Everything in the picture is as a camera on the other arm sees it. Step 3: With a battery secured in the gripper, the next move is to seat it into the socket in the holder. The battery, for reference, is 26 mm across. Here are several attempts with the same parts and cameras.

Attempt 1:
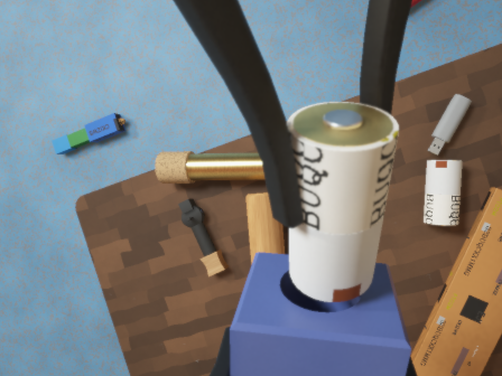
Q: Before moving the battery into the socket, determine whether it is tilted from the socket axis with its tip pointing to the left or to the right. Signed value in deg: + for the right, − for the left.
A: 1
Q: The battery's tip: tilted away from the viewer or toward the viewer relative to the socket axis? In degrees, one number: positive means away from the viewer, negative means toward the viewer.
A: 14
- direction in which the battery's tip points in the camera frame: [0.01, 0.79, 0.61]
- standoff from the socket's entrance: 0.0063 m

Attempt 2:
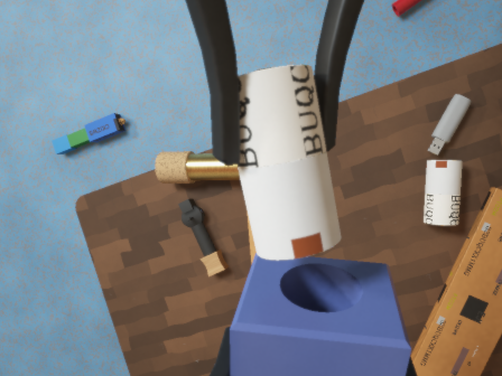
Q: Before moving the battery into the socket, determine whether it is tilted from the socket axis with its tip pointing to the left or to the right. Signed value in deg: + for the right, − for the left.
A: 15
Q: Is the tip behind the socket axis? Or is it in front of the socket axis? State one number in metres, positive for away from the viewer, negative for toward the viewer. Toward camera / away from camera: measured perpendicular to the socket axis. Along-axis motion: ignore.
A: -0.0012
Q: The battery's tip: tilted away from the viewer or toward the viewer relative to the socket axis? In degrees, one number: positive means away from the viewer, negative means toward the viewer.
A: -11
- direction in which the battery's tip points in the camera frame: [0.19, 0.96, 0.20]
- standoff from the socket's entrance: 0.0149 m

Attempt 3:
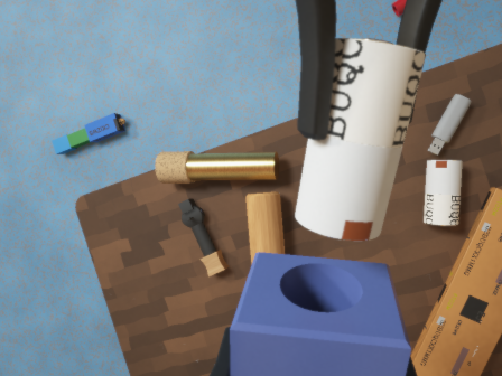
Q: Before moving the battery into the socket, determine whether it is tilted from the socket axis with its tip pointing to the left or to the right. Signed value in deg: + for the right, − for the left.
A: -5
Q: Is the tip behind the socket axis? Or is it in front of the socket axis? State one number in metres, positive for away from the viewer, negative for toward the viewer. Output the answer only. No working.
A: 0.0020
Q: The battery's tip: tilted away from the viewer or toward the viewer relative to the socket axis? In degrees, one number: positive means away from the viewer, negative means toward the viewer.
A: -6
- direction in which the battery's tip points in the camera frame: [-0.15, 0.93, 0.32]
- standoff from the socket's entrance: 0.0218 m

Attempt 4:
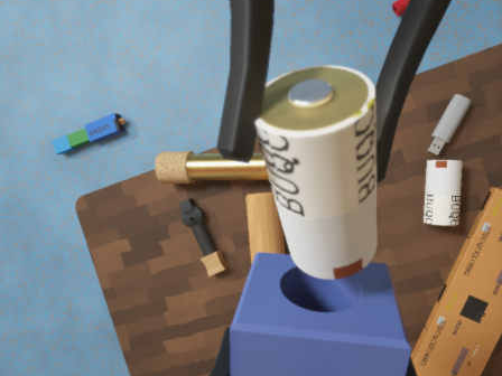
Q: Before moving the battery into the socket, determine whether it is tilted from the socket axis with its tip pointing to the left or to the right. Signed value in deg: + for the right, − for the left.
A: 9
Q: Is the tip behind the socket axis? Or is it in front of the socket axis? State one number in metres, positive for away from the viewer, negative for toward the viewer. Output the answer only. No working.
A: -0.0014
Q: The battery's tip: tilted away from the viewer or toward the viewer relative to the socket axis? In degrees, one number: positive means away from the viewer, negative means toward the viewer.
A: 25
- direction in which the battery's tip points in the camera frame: [0.17, 0.67, 0.72]
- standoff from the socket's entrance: 0.0168 m

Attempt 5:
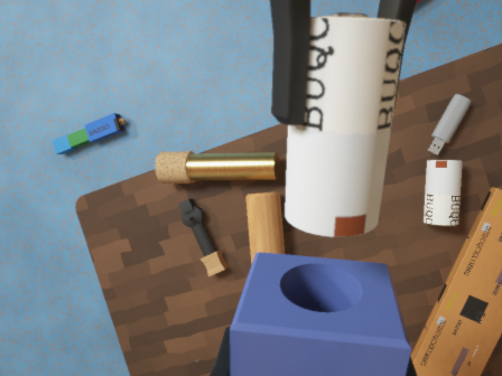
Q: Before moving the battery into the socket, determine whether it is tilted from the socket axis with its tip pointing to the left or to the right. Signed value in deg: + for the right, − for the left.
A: 1
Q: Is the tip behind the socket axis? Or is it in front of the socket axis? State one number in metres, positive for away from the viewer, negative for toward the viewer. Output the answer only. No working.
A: -0.0046
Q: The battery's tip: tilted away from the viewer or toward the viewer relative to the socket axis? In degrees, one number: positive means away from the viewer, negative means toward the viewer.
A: -1
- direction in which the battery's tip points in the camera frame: [-0.03, 0.92, 0.39]
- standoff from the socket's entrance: 0.0266 m

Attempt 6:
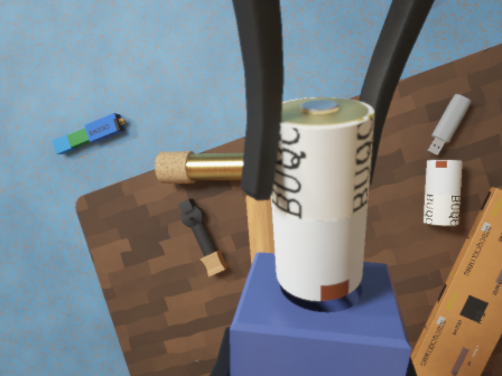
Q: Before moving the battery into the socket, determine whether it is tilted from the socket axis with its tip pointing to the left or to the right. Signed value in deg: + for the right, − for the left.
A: 4
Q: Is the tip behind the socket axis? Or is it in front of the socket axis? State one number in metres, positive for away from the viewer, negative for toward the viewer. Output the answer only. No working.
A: -0.0032
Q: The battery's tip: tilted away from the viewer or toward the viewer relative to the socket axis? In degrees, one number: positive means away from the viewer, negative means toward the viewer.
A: 7
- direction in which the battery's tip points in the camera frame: [0.04, 0.87, 0.50]
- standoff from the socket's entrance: 0.0072 m
